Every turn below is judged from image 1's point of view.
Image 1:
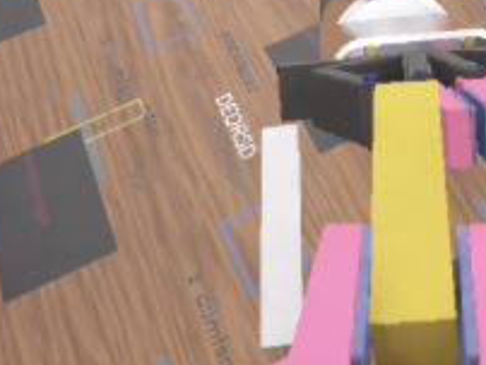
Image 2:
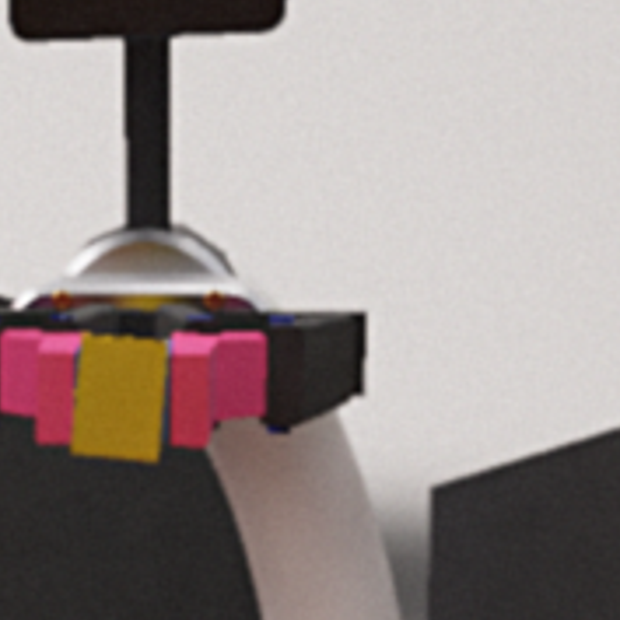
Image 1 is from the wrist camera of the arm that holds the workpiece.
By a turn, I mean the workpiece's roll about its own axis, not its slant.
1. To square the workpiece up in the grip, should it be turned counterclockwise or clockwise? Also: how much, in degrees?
clockwise, 4°
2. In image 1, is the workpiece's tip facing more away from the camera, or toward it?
away
